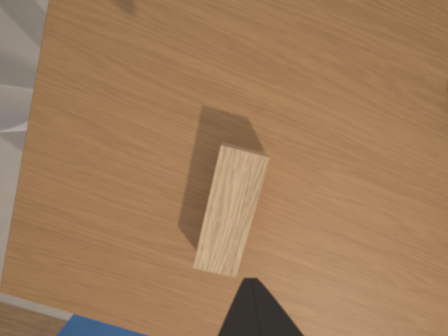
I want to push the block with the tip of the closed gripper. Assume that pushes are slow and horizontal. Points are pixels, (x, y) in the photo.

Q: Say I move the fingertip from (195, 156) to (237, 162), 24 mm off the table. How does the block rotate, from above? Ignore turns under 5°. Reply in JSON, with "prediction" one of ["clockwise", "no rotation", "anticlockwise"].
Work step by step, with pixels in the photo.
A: In the photo, it goes mostly right.
The center of mass is at (229, 210).
The push's line passes above the center of mass.
Pushing right, above the center of mass, turns it clockwise.
Answer: {"prediction": "clockwise"}
